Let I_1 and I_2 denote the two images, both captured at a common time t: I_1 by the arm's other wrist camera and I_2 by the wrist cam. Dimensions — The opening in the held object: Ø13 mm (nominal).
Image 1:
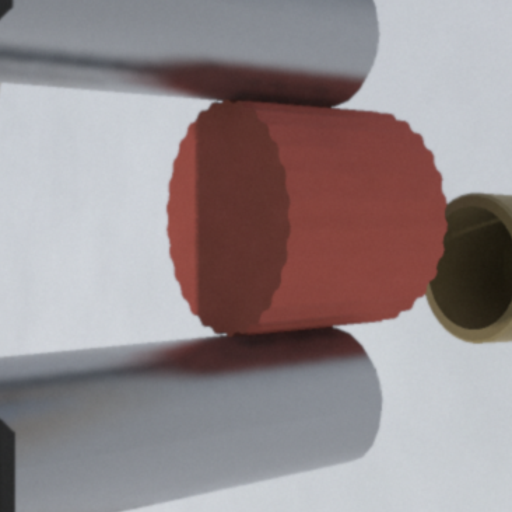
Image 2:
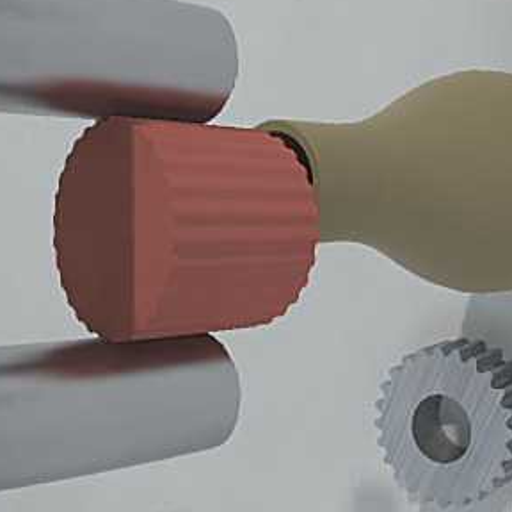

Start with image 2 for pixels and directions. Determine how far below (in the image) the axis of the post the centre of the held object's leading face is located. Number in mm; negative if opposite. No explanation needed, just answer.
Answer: 3.9
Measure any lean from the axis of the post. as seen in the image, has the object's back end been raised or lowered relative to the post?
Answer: it's been raised.
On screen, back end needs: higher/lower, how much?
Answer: Lower, 2°
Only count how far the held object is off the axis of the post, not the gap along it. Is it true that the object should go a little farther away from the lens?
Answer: Yes
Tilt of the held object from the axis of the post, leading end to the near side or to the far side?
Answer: Near side
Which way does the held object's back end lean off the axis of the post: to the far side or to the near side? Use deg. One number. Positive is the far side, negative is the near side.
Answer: 3
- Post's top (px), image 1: [470, 267]
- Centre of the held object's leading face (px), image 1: [369, 216]
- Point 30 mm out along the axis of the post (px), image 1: [127, 264]
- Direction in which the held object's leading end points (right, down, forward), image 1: [0.84, 0.00, 0.55]
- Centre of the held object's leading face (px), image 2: [245, 228]
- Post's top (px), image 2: [272, 183]
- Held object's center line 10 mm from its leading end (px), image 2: [151, 228]
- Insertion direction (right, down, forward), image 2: [0.81, -0.04, 0.59]
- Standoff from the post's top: 7.7 mm
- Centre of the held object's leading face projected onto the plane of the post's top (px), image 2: [303, 224]
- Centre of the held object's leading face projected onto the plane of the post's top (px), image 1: [440, 219]
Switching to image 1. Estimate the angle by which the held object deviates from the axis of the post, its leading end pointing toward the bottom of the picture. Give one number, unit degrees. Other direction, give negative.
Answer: -2
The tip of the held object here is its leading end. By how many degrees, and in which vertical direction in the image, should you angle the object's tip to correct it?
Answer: 2° down
